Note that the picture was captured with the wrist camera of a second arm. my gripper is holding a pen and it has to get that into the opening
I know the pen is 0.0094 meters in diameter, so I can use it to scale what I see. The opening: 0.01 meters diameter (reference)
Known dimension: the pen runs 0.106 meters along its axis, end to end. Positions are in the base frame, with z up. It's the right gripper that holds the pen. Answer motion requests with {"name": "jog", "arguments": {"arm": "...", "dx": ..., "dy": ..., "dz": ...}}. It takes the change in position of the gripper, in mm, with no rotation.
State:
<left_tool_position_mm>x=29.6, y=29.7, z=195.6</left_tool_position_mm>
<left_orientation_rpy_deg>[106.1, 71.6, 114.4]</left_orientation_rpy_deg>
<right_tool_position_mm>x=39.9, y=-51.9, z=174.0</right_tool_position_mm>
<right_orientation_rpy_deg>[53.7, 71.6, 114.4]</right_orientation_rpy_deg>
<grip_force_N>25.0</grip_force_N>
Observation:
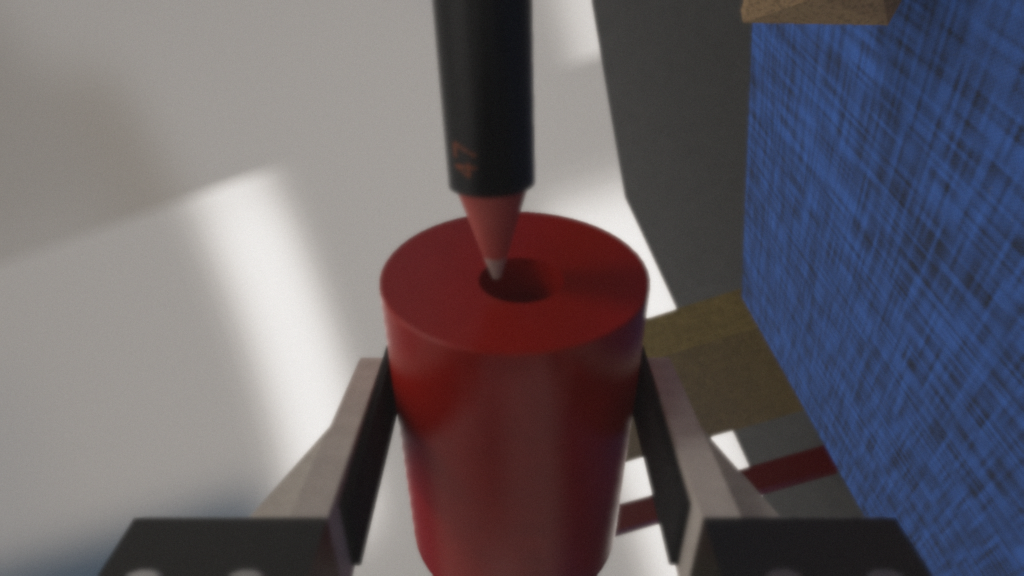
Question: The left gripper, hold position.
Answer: {"name": "jog", "arguments": {"arm": "left", "dx": 0.0, "dy": 0.0, "dz": 0.0}}
